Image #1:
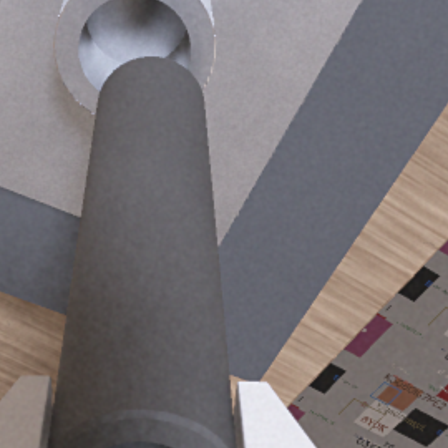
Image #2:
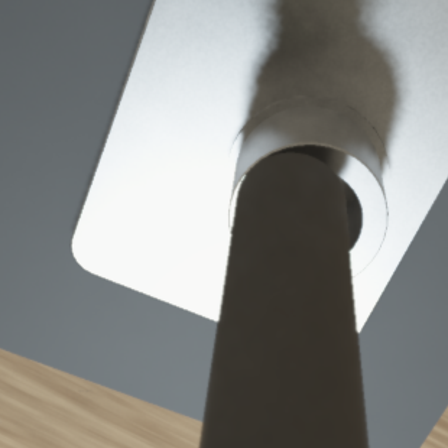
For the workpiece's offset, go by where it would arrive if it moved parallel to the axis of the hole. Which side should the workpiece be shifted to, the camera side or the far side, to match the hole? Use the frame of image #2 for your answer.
The far side, 8 mm.
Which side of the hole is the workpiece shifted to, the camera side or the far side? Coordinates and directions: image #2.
The camera side, 8 mm.
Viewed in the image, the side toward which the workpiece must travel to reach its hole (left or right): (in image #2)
Right
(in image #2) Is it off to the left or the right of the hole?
left
